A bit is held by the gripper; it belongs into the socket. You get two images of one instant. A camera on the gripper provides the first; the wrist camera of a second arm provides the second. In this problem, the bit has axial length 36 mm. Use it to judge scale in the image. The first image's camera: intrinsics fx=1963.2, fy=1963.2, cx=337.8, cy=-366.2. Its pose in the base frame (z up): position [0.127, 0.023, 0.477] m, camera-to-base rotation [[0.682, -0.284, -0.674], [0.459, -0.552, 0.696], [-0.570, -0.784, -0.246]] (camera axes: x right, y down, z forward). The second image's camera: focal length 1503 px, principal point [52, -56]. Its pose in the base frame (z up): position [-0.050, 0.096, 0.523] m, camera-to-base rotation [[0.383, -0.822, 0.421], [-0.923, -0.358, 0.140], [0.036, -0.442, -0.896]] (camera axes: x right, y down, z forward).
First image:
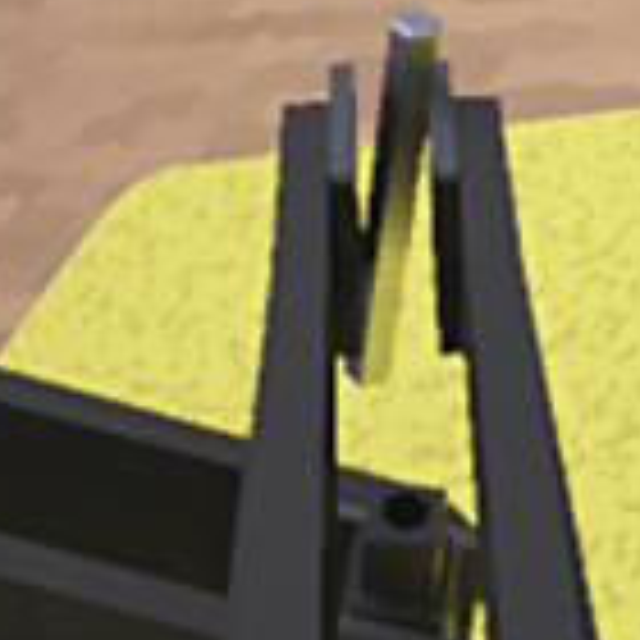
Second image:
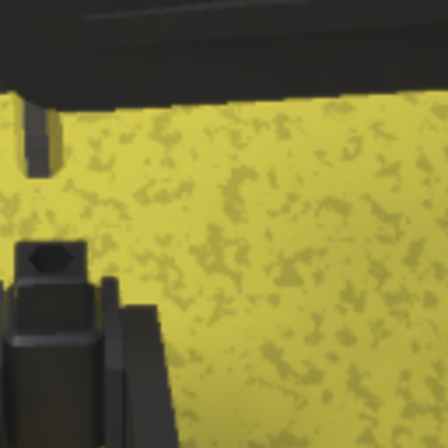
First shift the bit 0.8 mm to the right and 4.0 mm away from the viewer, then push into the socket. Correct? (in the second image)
Not yet. Tilt the bit's tail end 5.0° toward the viewer, pivoting on its tip. Twist it 6.1° anticlockwise, as seen from its tail end. Then make that move, and slide it straight in.
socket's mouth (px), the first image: [405, 511]
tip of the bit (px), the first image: [366, 372]
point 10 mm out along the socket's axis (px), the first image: [408, 424]
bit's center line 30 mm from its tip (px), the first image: [408, 86]
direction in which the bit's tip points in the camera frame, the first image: [-0.11, 0.93, 0.35]
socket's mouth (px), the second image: [51, 258]
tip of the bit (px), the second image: [40, 169]
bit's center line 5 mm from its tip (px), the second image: [38, 124]
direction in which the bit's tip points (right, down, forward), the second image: [0.04, 0.92, 0.39]
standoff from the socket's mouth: 14.4 mm
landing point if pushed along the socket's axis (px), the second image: [43, 284]
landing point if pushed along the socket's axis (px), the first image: [362, 498]
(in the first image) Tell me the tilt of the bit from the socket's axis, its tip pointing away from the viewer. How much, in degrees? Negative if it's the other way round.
-0.8
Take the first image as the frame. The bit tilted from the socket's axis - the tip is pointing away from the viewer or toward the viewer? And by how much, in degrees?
toward, 0.8°
